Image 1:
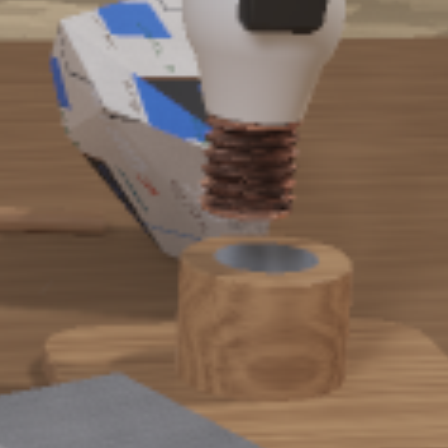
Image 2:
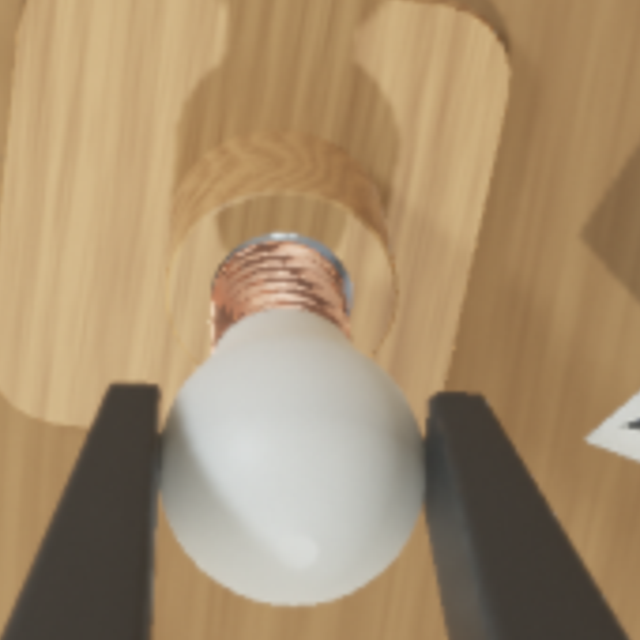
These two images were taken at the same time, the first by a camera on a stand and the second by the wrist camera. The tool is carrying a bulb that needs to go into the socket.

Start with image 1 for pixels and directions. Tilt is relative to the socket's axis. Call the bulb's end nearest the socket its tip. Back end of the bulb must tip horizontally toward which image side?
Left

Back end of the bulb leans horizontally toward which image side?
Right

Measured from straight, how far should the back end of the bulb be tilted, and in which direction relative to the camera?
2°, toward the camera

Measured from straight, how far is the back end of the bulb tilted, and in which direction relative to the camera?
2°, away from the camera

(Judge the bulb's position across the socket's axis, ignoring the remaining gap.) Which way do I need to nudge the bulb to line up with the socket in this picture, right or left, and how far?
Right, 3 mm

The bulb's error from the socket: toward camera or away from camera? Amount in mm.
Toward camera, 2 mm.

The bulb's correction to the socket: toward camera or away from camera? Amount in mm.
Away from camera, 2 mm.
